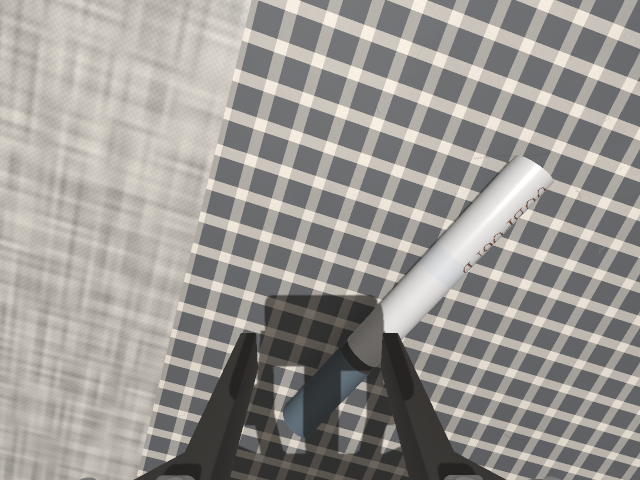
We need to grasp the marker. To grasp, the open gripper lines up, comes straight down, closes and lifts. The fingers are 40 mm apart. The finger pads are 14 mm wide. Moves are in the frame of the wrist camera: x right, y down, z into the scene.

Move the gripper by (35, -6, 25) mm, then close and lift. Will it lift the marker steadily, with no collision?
No.
